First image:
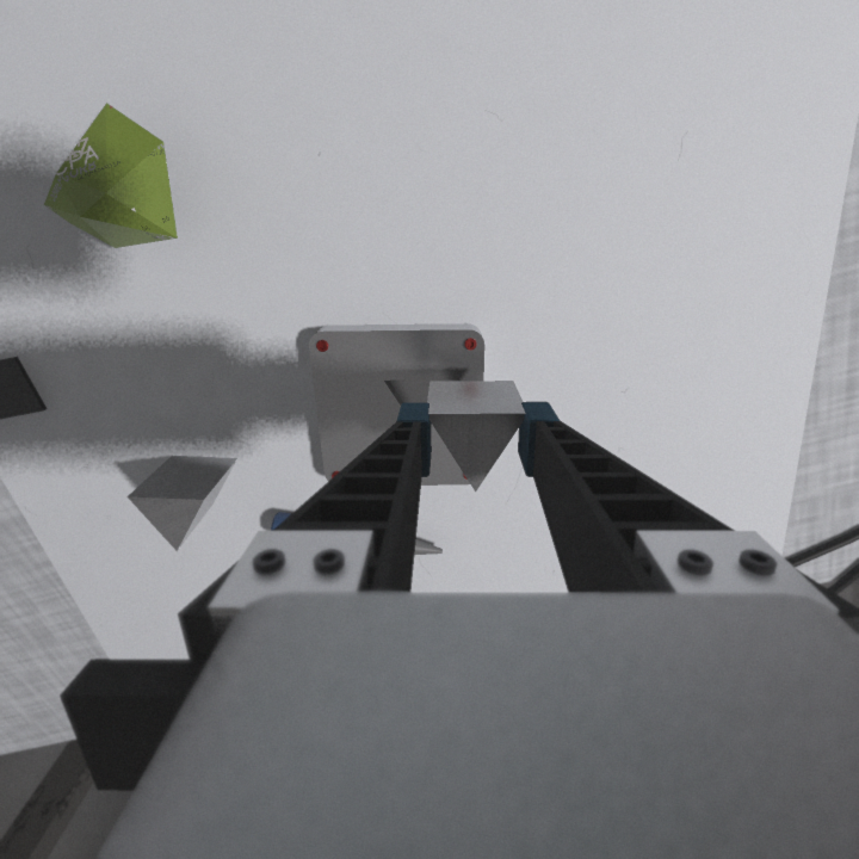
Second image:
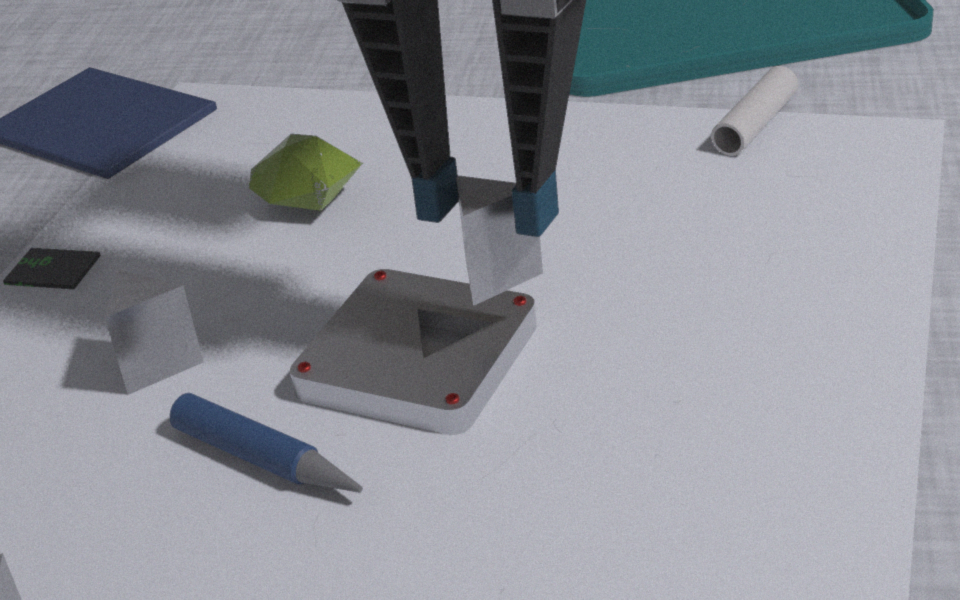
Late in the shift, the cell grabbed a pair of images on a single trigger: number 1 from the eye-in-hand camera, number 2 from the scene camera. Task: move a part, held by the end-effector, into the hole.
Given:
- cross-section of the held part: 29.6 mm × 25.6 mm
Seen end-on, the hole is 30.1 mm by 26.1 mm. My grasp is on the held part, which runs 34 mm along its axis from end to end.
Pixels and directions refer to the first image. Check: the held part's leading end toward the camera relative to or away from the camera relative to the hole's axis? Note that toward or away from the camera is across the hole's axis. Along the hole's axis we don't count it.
toward
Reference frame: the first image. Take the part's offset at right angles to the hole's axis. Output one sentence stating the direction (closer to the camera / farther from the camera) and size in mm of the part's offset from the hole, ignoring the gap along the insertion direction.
The part is 5.8 mm closer to the camera.
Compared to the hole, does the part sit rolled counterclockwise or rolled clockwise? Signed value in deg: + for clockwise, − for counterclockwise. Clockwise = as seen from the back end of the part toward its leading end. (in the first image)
0
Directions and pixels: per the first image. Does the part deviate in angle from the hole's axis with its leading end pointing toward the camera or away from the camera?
away
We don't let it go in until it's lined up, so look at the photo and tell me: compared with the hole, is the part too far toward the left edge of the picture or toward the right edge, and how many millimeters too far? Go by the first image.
Toward the right edge, 18.8 mm
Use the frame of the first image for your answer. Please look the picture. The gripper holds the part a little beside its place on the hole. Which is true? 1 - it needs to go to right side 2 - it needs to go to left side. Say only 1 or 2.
2
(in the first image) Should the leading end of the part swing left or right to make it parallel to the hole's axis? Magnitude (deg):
left, 1°
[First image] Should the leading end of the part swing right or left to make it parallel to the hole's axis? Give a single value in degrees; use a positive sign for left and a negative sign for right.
+1
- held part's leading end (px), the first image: [471, 403]
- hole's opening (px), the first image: [421, 400]
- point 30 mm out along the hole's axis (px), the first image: [419, 431]
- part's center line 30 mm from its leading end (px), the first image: [475, 435]
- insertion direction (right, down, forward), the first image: [0.00, -0.41, 0.91]
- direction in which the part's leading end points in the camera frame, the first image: [0.02, -0.36, 0.93]
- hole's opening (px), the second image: [444, 329]
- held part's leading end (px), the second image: [494, 279]
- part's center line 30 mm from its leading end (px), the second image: [485, 203]
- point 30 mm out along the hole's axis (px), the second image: [434, 259]
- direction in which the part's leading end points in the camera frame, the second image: [0.10, 0.84, 0.53]
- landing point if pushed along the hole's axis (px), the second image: [499, 328]
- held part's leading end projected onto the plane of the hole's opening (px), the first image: [467, 384]
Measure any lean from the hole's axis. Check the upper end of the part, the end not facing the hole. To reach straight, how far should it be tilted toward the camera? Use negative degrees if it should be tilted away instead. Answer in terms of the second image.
3°
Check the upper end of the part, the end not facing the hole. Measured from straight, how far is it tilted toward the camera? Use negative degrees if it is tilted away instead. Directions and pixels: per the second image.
-3°
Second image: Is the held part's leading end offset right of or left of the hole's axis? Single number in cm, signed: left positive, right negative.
-1.94
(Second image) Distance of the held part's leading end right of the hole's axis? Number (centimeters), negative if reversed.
+1.94
